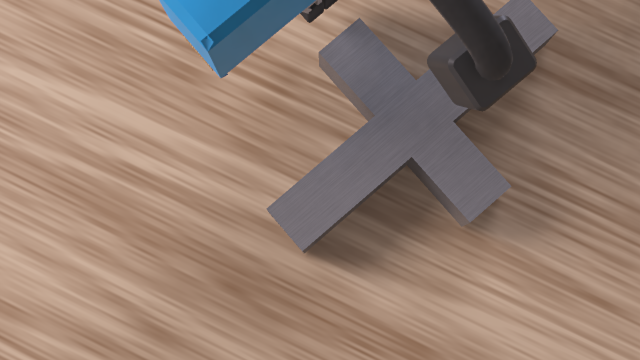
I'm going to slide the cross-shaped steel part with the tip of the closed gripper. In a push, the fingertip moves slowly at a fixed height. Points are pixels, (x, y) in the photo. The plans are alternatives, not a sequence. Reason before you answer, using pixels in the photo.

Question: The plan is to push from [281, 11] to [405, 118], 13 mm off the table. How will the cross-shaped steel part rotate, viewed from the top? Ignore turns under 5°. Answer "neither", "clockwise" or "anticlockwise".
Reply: Center of mass: [411, 123]
The line of the push goes through the center of mass.
That leaves almost no lever to turn it.
Answer: neither

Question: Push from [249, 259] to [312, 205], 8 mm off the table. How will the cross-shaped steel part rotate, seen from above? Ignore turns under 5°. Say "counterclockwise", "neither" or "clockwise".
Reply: Center of mass: [411, 123]
Looking along the push, its line passes 1 mm left of the center of mass.
That leaves almost no lever to turn it.
Answer: neither
